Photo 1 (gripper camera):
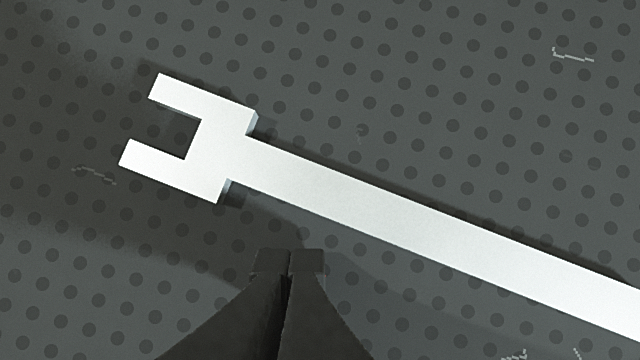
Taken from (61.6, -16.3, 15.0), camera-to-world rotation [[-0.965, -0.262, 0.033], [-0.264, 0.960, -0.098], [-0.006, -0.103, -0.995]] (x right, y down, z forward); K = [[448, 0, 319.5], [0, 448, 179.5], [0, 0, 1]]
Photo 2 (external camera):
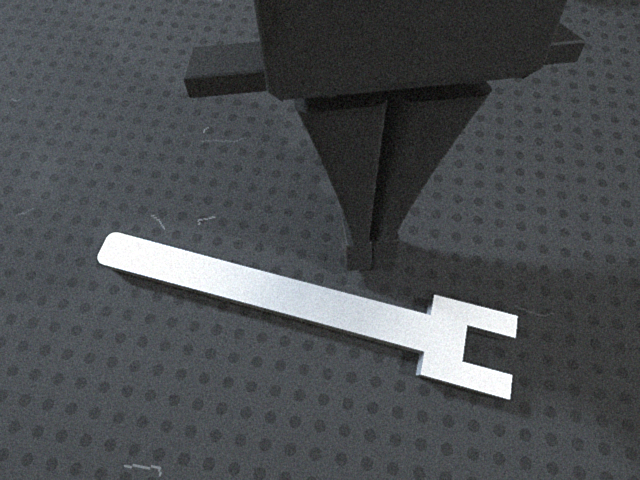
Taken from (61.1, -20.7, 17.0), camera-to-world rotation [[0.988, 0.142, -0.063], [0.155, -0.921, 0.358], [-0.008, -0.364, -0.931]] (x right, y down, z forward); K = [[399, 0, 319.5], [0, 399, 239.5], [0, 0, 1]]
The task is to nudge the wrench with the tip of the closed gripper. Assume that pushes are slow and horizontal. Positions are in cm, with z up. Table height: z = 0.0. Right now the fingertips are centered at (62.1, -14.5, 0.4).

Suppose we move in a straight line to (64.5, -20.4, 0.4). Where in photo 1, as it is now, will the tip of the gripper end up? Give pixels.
(270, 84)

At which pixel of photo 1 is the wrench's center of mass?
(368, 210)

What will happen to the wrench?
It slides, and turns clockwise by about 25° (seen from above).

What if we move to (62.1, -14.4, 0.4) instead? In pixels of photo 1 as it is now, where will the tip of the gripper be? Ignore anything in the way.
(290, 280)
